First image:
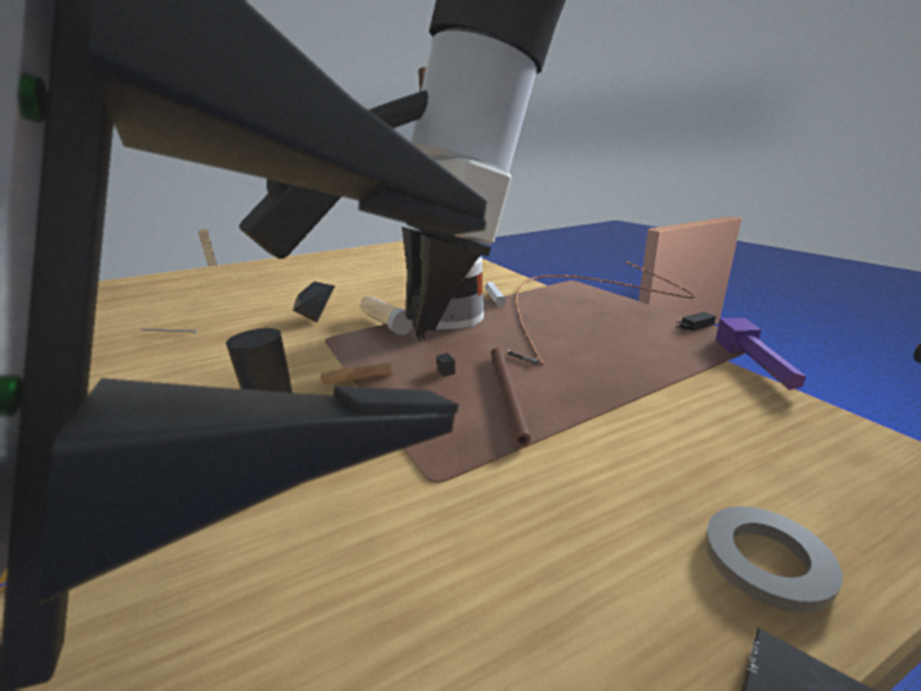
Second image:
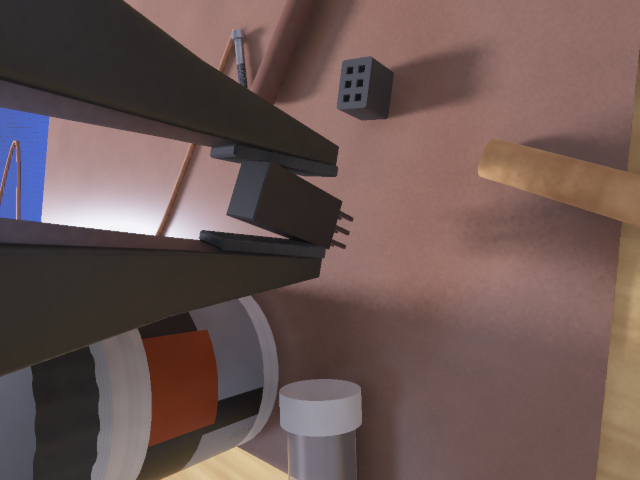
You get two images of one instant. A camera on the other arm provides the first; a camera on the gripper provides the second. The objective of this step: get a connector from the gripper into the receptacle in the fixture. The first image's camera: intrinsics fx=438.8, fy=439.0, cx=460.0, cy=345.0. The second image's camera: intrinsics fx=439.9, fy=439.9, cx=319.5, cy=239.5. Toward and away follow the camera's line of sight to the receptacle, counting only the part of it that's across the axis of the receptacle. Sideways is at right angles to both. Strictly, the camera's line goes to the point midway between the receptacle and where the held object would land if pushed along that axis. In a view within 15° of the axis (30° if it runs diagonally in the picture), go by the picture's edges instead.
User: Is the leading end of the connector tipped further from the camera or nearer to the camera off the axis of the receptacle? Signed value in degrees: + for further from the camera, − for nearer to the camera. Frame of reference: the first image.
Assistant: 11
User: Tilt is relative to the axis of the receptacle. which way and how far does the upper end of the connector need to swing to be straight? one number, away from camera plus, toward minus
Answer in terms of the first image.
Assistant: +11°
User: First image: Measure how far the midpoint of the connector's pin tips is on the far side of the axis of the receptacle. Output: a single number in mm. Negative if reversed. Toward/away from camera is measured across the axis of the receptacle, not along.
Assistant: 33.5
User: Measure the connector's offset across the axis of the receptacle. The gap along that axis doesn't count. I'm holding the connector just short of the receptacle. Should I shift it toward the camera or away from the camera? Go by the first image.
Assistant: I should shift it toward the camera.
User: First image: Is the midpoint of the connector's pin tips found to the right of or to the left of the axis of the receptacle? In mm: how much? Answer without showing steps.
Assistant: Left, 16.5 mm
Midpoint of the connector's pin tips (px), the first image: (420, 338)
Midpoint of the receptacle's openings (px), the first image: (445, 357)
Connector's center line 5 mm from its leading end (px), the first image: (420, 332)
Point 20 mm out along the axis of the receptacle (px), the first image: (443, 330)
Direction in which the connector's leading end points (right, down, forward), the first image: [-0.05, 0.82, 0.57]
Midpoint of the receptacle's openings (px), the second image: (353, 83)
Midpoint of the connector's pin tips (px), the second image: (342, 232)
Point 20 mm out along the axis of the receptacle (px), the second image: (302, 53)
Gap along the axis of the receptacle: 1.0 mm
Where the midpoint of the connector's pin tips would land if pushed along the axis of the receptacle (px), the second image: (344, 232)
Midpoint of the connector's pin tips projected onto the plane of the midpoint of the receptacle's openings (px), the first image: (420, 339)
